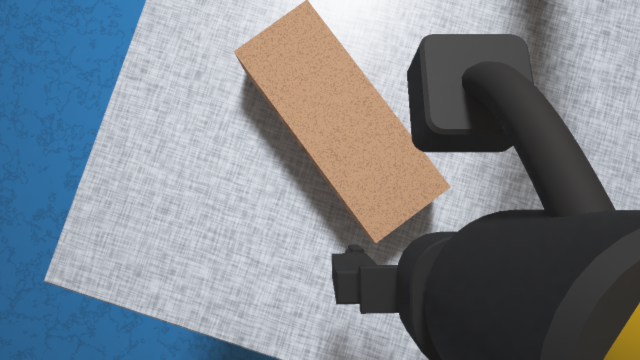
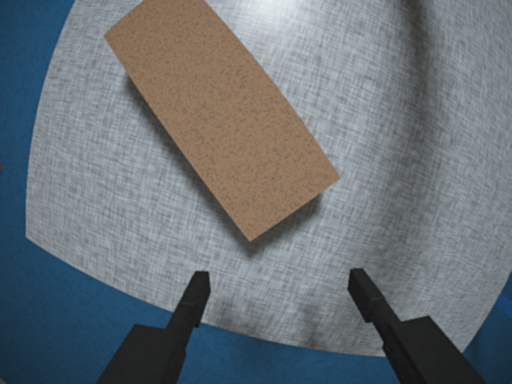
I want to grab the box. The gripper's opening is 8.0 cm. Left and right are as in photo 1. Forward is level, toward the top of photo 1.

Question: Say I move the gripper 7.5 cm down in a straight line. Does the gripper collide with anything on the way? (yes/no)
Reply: no
